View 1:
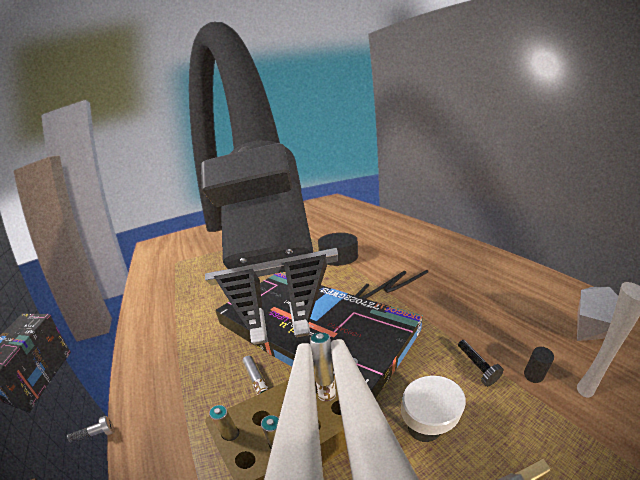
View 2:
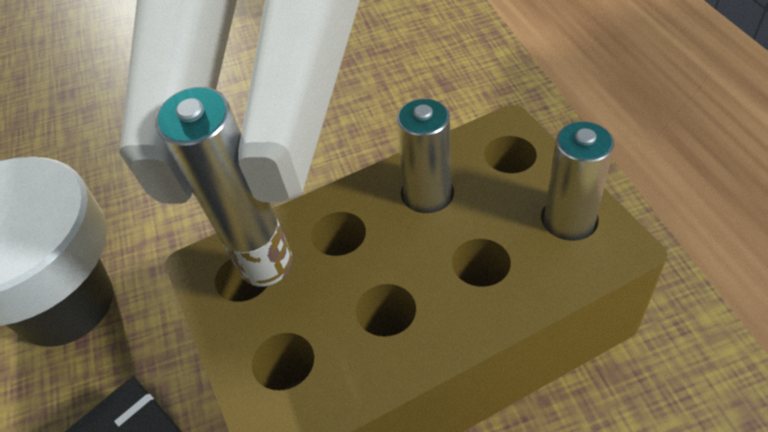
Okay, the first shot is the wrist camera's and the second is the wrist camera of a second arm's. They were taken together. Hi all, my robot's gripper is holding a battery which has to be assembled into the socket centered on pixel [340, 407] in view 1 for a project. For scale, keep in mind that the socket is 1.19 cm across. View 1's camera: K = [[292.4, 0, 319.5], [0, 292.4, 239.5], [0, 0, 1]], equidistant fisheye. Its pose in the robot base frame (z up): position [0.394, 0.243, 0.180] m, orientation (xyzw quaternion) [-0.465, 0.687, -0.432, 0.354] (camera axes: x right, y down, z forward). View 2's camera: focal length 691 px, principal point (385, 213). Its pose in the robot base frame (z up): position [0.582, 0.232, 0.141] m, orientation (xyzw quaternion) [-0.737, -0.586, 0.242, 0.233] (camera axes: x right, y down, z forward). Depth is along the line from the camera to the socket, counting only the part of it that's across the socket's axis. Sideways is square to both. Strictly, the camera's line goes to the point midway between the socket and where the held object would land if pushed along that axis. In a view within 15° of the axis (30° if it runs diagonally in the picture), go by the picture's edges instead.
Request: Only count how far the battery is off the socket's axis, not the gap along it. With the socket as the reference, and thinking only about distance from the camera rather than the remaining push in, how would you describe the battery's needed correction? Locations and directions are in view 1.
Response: Closer to the camera
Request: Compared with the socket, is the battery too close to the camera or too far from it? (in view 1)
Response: Too far
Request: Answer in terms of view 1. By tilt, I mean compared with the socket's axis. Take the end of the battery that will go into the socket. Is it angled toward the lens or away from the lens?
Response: Toward the lens
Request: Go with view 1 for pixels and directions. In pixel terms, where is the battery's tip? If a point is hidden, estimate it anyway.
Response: (327, 395)
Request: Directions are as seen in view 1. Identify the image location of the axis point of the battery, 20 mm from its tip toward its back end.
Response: (324, 371)
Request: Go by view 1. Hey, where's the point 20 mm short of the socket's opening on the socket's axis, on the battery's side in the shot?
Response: (339, 388)
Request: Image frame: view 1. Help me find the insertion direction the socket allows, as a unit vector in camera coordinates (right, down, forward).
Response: [0.09, 0.92, 0.38]
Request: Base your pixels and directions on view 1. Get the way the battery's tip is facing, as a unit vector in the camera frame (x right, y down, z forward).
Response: [0.10, 0.96, 0.26]
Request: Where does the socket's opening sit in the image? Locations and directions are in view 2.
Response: (243, 277)
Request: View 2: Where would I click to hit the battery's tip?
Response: (265, 262)
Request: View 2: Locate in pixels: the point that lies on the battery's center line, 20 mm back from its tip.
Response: (237, 206)
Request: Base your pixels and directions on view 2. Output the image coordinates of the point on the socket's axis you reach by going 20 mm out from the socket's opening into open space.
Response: (216, 216)
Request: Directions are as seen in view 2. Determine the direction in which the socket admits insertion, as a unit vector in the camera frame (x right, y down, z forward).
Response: [0.08, 0.63, 0.77]
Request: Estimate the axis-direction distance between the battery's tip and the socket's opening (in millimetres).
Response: 10
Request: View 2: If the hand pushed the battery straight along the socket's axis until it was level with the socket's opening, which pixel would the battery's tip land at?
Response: (276, 290)
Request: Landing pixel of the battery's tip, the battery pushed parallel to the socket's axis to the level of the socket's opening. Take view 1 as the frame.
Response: (328, 404)
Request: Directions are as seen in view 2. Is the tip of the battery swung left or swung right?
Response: It's swung right.
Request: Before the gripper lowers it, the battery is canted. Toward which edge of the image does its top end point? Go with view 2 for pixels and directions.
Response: Left
